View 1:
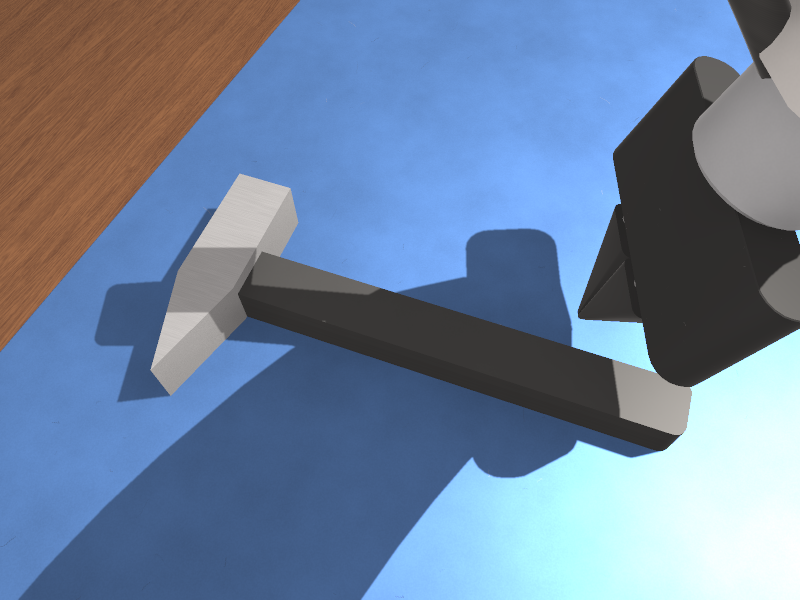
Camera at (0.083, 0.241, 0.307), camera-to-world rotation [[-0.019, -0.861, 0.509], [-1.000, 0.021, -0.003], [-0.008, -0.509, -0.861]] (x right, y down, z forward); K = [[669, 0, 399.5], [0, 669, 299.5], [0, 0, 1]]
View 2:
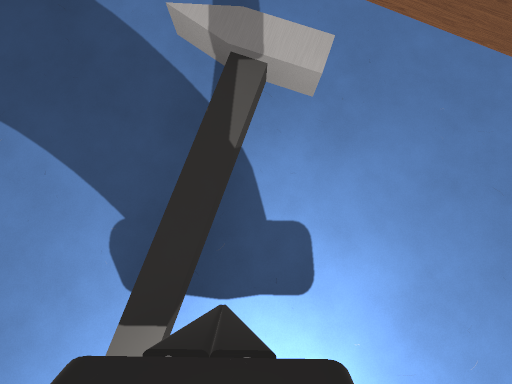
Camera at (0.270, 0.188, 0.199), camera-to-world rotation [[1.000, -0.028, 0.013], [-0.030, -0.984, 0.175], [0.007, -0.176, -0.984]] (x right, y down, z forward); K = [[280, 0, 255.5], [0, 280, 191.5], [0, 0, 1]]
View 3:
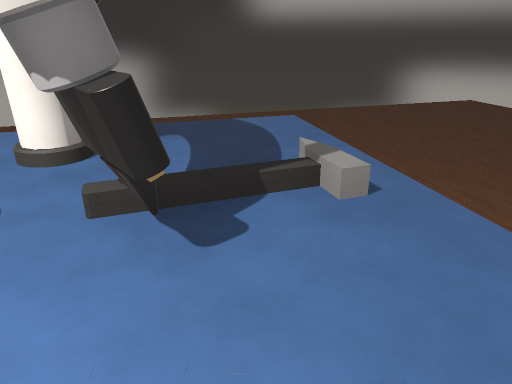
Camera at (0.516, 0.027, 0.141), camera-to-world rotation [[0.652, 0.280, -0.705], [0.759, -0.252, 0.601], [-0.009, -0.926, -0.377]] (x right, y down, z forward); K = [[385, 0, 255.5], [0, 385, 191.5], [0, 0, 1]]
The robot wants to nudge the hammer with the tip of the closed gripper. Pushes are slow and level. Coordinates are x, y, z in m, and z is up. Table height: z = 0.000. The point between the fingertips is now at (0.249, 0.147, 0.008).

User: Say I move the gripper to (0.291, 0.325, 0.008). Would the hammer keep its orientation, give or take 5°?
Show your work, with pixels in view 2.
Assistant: The push goes from (223, 307) to (276, 57).
In view 2, it goes mostly up.
The center of mass is at (254, 64). Projected to the push's height, it's at (254, 69).
The push's line passes right of the center of mass.
Pushing up, right of the center of mass, turns it counterclockwise.
Answer: No.
